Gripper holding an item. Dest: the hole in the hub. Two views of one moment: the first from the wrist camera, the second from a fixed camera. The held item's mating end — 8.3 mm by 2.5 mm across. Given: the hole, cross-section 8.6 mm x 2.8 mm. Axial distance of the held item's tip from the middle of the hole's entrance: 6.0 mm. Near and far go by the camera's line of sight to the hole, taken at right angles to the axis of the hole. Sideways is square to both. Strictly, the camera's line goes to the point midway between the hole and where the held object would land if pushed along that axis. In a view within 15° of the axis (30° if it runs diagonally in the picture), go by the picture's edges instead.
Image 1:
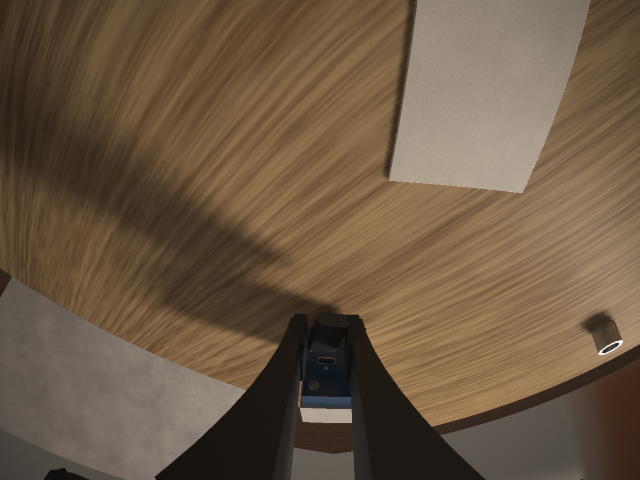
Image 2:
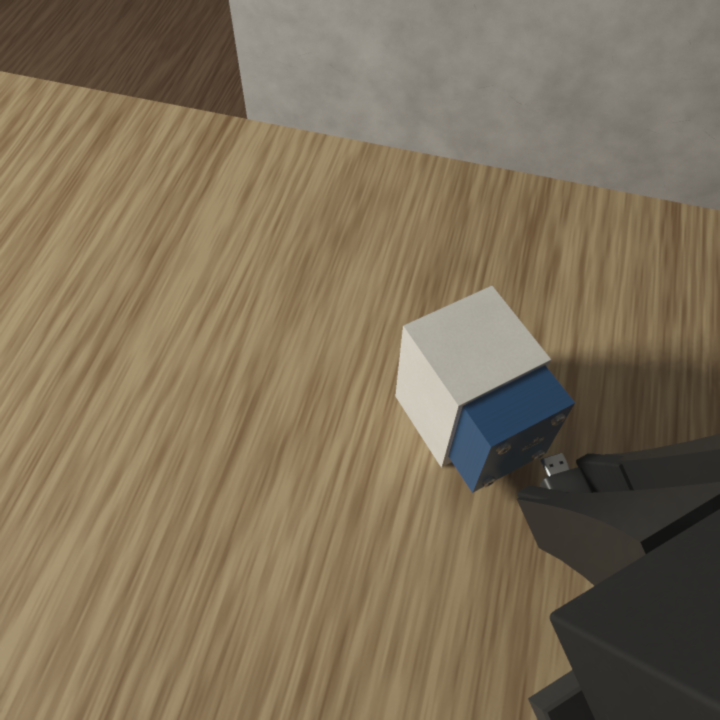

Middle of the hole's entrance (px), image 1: (326, 360)
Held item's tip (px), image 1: (318, 351)
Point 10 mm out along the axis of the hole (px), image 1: (326, 352)
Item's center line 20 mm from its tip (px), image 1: (327, 333)
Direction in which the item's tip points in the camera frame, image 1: [-0.20, 0.68, 0.71]
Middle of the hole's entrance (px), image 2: (532, 444)
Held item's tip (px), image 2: (551, 456)
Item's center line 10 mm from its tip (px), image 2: (564, 483)
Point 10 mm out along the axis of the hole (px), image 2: (550, 468)
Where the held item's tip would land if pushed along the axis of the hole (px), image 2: (540, 442)
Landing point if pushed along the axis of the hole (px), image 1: (318, 355)
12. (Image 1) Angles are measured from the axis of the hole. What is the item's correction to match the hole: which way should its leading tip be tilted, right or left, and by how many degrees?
Right, 11.8 degrees
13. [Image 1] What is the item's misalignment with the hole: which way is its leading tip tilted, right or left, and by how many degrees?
Left, 11.8 degrees
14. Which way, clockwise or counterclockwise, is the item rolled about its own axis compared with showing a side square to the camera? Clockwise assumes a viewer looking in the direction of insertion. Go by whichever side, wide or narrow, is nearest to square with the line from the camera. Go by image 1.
Counterclockwise
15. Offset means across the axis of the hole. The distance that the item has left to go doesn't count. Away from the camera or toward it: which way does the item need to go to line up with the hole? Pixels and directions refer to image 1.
toward
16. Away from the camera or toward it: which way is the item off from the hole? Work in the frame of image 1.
away
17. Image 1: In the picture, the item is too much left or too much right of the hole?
Too much left
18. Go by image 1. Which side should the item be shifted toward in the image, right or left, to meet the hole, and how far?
Right, 4.0 mm
